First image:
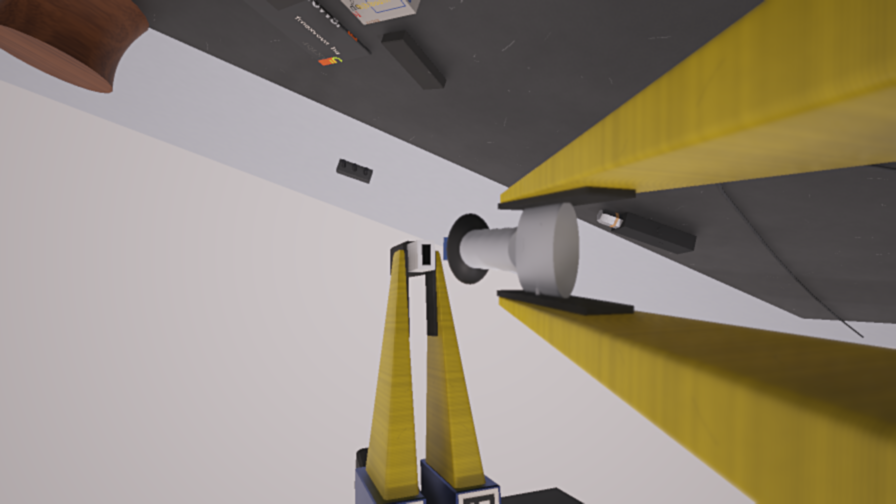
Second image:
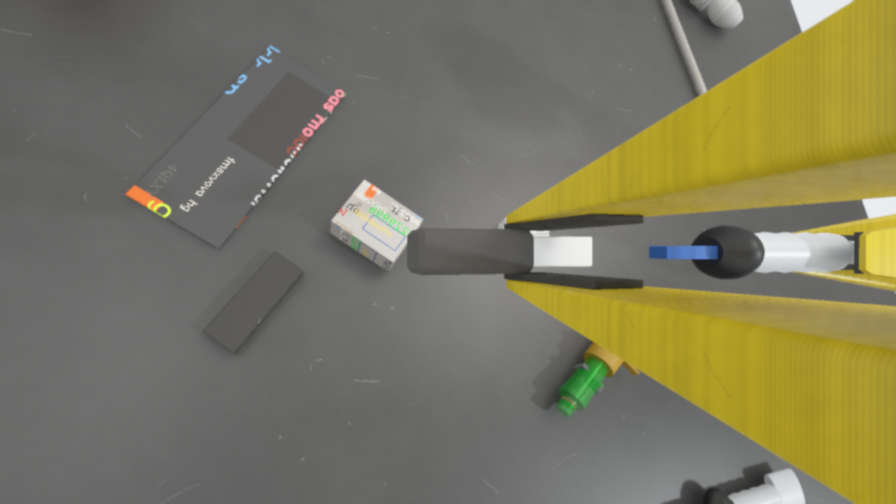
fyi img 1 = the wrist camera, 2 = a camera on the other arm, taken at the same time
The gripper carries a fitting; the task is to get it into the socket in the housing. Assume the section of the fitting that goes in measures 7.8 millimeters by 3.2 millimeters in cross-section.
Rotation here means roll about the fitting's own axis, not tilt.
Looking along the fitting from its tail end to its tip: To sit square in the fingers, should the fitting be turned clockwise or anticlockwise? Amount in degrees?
0.0°
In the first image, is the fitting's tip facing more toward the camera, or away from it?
Away
